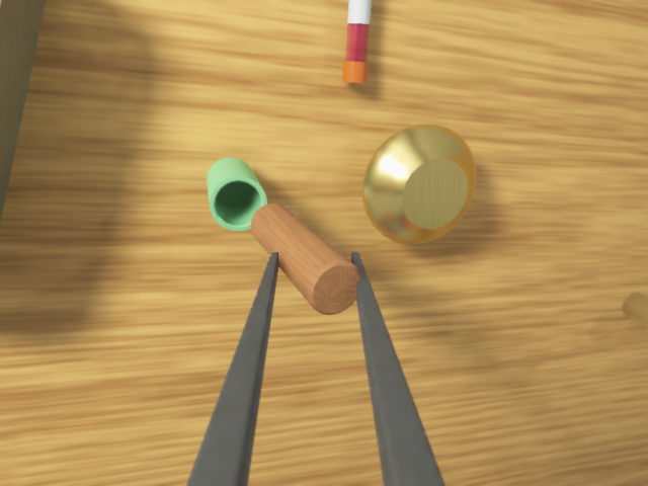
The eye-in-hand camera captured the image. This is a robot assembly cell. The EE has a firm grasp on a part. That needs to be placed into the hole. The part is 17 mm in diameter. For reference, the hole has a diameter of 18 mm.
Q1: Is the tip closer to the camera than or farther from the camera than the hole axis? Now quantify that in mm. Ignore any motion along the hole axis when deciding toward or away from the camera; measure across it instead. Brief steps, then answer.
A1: Tip at (270, 223), hole at (238, 204)
Gap along the axis ≈ 2.5 mm
Pushed straight in, it lands at (269, 221)
Its miss has a component of 27.0 px farther from the camera
Scale that way ≈ 2.4 px/mm
Offset = 27.0 / 2.4 = 11.2 mm
Final answer: 11.2 mm farther
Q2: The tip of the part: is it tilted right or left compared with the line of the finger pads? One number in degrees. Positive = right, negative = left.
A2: -23
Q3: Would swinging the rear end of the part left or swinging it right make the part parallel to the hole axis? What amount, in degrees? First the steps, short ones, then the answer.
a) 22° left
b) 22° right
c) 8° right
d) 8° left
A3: Tip at (270, 223)
50 mm back along its center line: (321, 273)
If it were straight, that would be at (297, 277)
The difference has a component of 23.8 px right
At about 3.33 px/mm, that's 23.8 / 3.33 = 7.1 mm
Its rear end leans asin(7.1 / 50) = 8° that way, so its tip points left
Final answer: d
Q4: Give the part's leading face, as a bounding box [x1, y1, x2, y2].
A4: [252, 205, 288, 240]
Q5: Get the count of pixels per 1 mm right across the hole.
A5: 2.6
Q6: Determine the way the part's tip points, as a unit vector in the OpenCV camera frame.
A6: [-0.41, -0.34, 0.85]
